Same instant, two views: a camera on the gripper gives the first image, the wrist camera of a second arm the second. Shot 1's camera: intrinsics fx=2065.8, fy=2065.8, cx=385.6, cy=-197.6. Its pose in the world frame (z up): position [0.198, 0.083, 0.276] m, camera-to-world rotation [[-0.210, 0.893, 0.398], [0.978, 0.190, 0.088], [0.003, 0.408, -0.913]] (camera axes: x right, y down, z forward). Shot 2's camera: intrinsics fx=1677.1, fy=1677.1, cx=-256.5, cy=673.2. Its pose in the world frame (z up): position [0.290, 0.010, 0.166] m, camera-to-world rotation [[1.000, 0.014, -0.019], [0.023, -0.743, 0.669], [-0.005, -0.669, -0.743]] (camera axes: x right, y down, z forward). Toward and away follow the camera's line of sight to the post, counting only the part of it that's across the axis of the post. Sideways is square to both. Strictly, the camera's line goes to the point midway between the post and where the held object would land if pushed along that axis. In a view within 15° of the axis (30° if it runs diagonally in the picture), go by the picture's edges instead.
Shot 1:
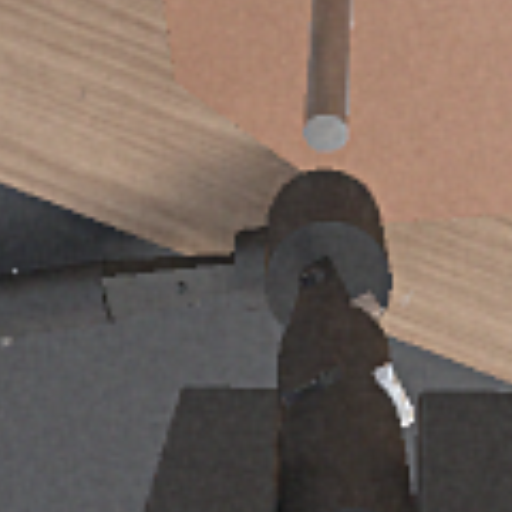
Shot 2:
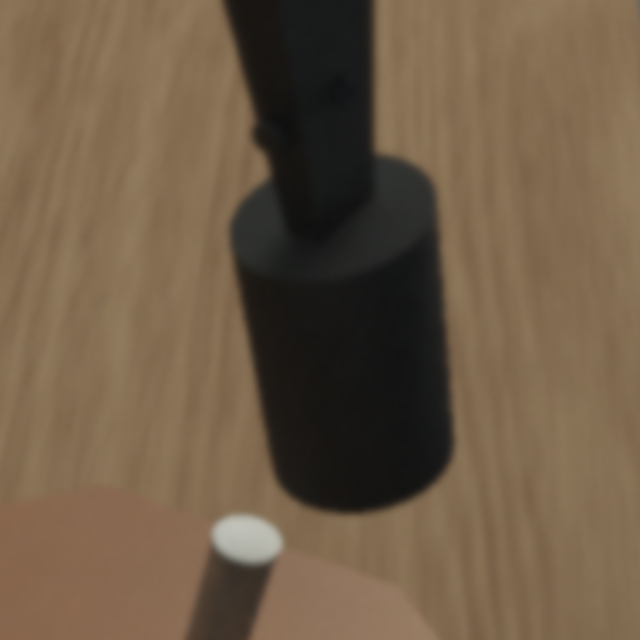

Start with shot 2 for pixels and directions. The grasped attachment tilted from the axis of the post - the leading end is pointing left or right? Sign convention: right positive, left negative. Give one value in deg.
18
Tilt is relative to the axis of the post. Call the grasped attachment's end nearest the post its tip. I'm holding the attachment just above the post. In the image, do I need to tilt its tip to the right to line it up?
No
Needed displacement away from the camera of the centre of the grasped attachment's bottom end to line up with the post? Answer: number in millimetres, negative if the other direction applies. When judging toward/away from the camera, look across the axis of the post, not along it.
-3.9
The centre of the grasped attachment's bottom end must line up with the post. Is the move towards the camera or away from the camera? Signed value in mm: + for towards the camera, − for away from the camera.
3.9
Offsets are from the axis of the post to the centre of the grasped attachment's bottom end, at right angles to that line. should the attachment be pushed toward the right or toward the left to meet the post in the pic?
toward the left
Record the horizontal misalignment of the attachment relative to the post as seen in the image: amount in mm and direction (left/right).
6.0 mm right
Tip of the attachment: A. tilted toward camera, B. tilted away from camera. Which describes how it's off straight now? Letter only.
B
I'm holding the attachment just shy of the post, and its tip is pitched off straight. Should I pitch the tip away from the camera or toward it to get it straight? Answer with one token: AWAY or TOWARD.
TOWARD
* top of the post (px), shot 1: (326, 133)
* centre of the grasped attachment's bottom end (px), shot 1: (323, 224)
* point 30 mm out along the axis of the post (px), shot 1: (319, 299)
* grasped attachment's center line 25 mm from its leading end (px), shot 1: (329, 293)
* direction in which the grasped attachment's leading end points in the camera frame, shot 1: [-0.05, -0.07, 1.00]
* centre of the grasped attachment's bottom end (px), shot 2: (361, 453)
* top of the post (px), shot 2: (247, 538)
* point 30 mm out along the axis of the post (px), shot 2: (350, 193)
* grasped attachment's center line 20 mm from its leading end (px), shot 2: (333, 237)
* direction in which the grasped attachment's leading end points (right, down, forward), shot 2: [0.35, 0.61, 0.71]
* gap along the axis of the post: 7.4 mm
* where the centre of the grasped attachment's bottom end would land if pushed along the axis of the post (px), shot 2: (335, 527)
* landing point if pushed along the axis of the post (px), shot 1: (325, 186)
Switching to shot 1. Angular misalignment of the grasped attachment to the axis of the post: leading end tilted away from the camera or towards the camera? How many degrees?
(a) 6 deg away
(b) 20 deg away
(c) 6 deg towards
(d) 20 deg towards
b
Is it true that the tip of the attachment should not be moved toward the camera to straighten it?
No
